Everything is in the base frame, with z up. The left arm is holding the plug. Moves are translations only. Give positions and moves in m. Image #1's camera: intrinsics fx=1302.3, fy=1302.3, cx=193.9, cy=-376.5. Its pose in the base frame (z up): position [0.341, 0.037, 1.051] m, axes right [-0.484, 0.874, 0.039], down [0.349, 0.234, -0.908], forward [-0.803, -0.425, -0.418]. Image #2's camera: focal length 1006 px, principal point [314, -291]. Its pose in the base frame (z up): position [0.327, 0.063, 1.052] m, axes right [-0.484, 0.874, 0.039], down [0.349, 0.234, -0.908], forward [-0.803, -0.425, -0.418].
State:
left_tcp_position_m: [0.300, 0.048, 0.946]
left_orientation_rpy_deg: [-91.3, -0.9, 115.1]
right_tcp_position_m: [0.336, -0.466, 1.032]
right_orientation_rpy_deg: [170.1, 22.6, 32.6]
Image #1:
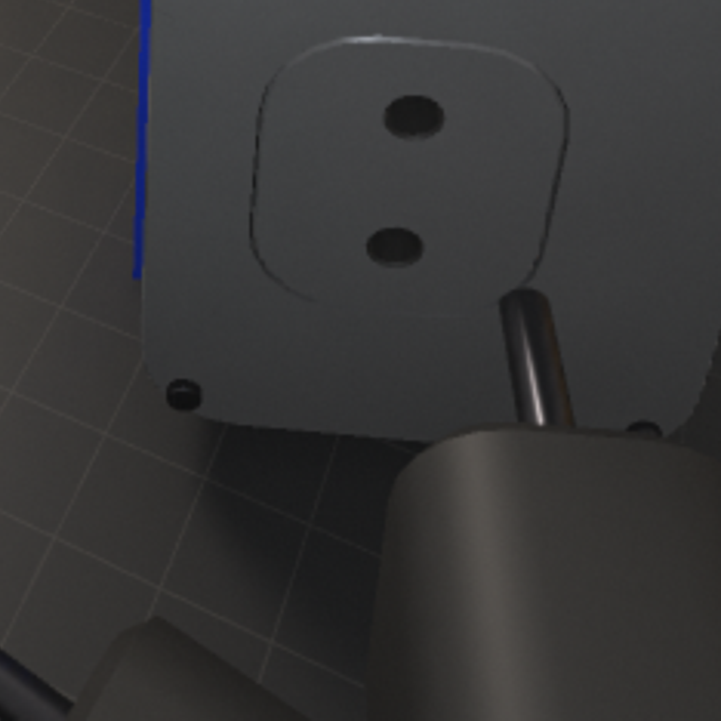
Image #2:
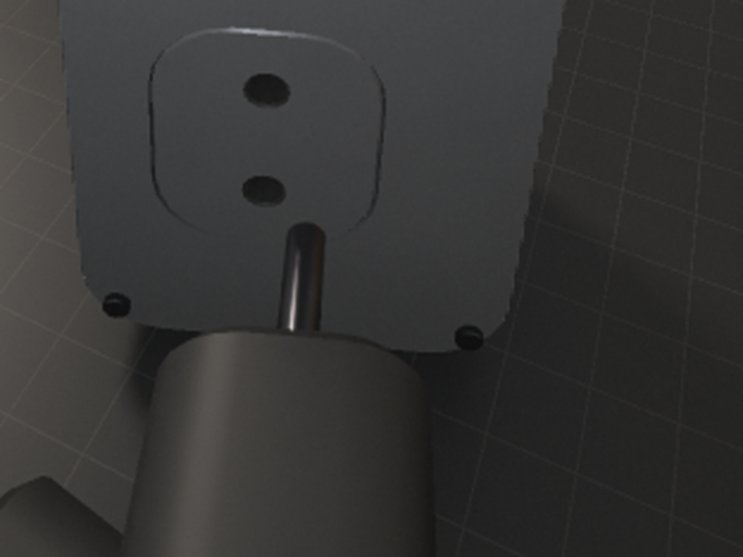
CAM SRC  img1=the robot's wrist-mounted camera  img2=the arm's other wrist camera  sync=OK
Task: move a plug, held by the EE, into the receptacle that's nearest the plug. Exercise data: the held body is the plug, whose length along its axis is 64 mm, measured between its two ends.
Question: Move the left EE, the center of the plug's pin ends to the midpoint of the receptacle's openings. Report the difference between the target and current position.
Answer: [-0.018, -0.016, -0.003]

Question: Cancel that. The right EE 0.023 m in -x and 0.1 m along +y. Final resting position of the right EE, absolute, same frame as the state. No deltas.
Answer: [0.313, -0.366, 1.032]
